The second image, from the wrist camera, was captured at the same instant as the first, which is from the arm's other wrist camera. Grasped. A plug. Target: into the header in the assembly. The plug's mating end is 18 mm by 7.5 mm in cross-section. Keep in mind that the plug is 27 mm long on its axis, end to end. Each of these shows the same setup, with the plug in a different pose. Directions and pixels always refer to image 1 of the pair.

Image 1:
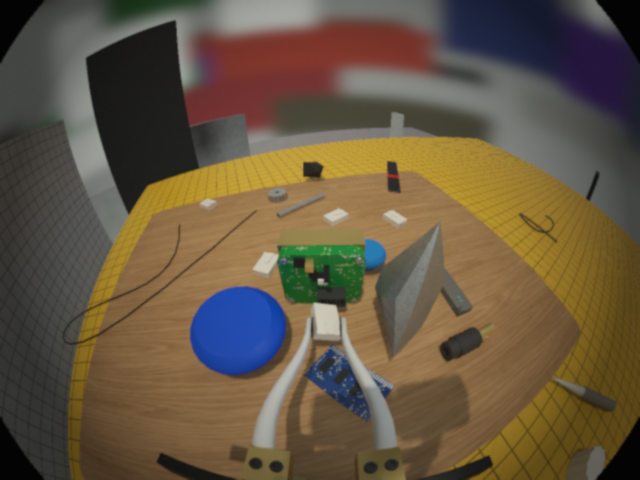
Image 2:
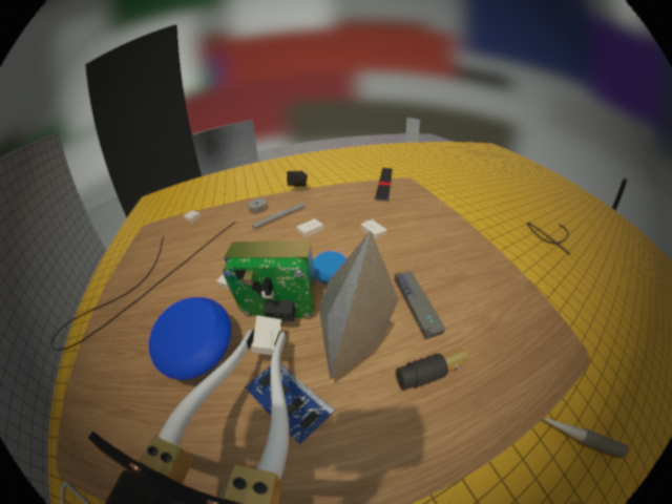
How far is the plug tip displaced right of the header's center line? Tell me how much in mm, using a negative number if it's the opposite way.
-6.6

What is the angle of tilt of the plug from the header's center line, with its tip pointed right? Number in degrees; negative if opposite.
-8

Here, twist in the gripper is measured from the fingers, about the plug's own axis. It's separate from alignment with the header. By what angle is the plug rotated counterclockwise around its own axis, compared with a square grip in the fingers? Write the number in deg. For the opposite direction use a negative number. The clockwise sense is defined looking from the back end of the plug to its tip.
-21

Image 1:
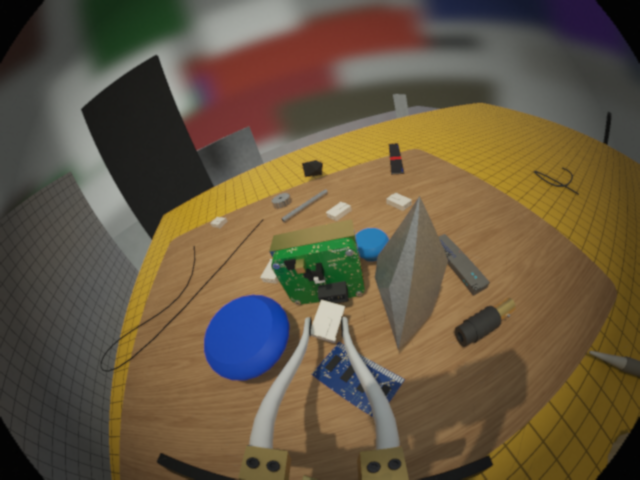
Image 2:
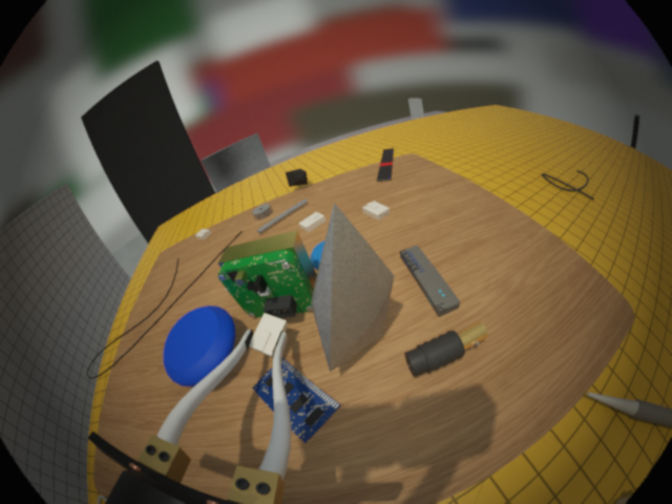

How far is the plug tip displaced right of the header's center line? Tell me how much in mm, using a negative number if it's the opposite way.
-0.4

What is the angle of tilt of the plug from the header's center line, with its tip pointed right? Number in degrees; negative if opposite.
18

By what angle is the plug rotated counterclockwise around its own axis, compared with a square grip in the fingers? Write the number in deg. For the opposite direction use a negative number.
2

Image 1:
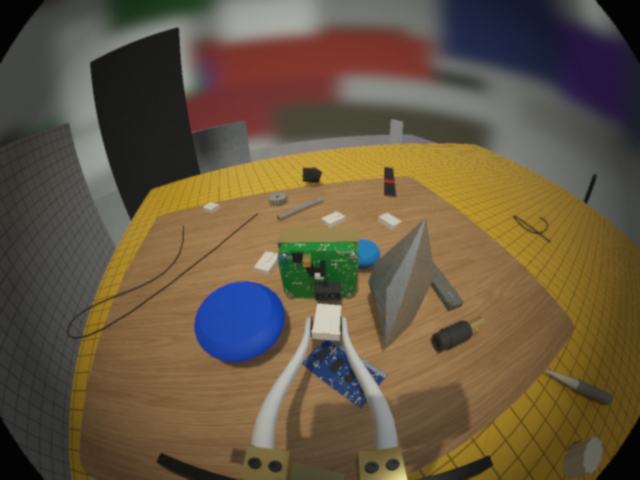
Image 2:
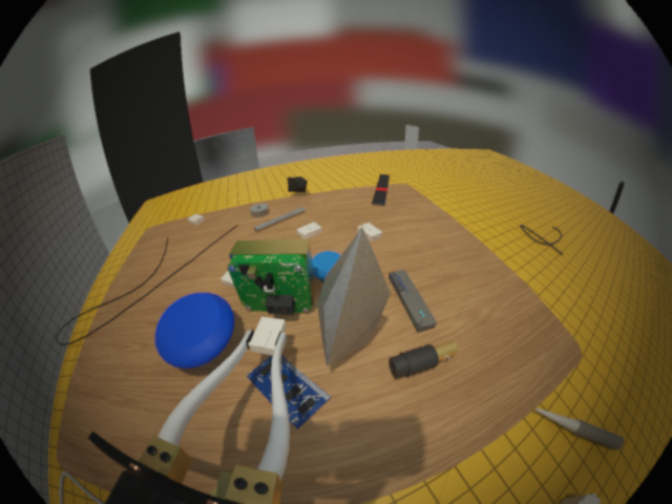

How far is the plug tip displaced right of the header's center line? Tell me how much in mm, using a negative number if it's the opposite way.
0.8

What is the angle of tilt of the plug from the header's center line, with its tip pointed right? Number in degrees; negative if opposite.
5

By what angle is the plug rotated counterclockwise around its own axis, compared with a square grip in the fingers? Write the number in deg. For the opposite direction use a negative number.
-2

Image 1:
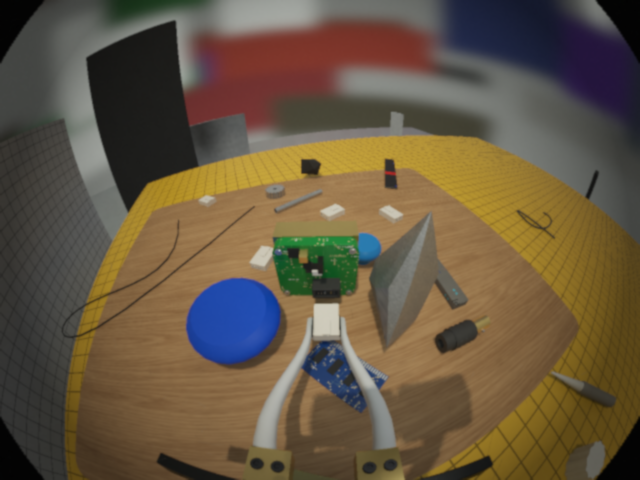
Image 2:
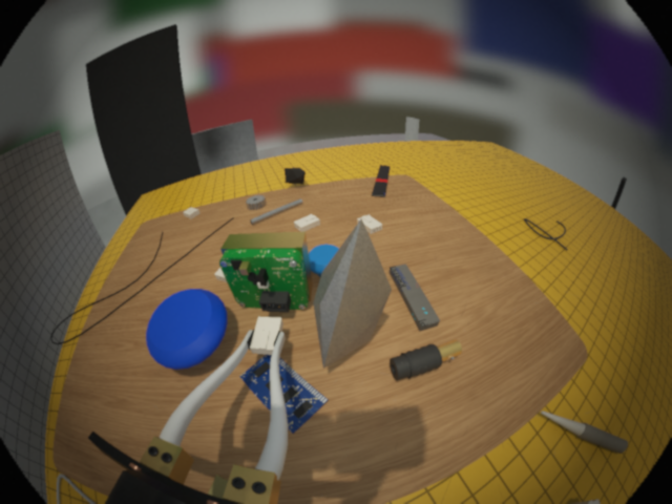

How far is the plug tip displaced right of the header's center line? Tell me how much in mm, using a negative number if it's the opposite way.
0.0

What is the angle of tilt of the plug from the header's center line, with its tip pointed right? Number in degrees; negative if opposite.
0

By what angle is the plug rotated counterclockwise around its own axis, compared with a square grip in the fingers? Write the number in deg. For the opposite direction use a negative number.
0

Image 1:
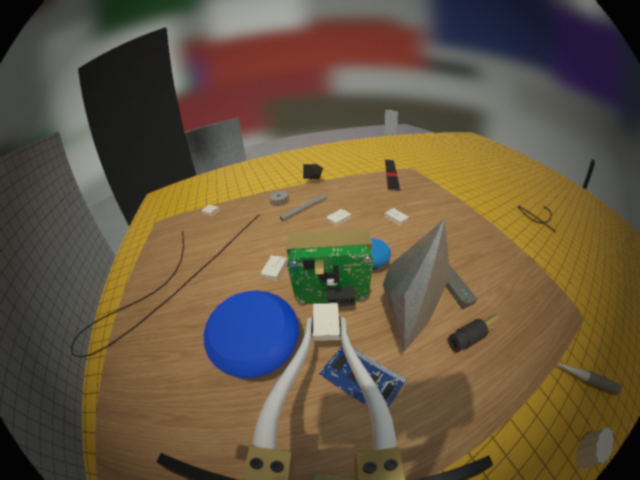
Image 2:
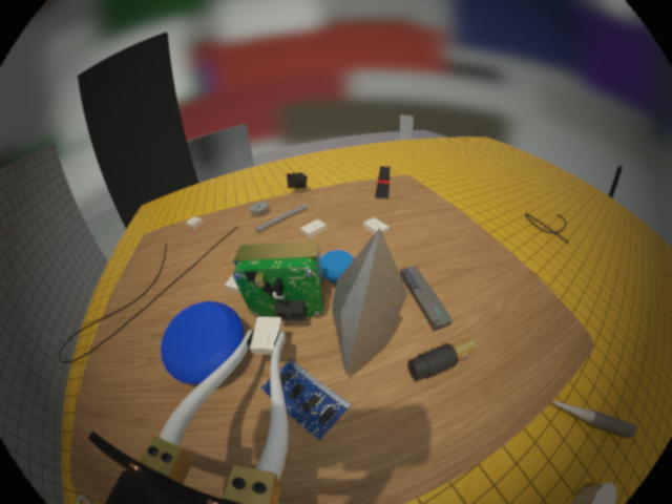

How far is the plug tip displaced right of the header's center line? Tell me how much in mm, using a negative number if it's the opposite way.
-13.0

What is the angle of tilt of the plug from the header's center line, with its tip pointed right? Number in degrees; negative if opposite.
0

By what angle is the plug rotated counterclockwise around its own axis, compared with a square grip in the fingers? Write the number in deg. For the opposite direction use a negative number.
0
